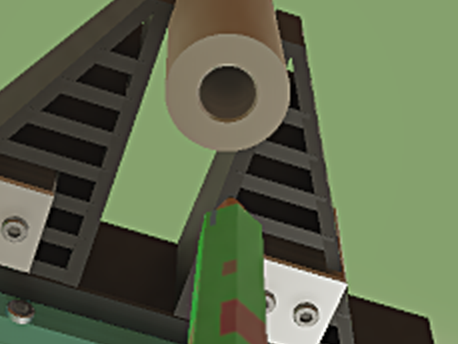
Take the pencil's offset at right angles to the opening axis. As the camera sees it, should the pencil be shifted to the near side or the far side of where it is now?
the near side
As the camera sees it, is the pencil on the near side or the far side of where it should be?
the far side
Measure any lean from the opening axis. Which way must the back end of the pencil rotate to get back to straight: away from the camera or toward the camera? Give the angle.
Away from the camera, 9.8°
